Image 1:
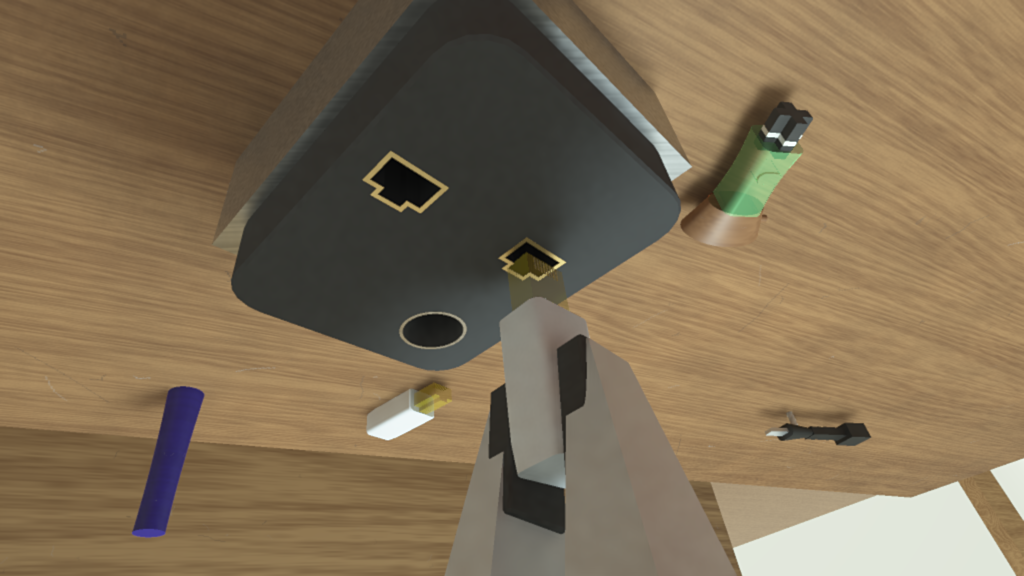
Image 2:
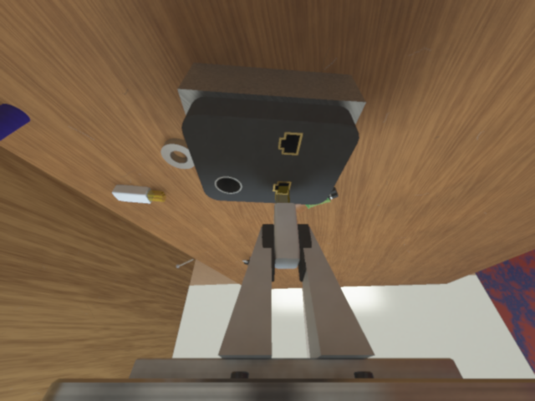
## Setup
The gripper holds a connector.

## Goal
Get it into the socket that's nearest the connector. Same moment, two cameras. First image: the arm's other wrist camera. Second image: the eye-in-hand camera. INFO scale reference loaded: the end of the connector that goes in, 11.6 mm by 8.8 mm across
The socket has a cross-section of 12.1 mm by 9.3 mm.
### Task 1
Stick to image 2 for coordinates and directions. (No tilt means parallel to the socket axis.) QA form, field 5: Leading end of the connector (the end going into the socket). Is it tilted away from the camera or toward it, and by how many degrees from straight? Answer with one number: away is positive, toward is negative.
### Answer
2°

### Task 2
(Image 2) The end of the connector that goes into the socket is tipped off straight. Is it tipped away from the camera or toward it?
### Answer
away

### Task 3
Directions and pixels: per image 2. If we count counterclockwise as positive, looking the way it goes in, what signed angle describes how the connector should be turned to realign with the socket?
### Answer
-3°
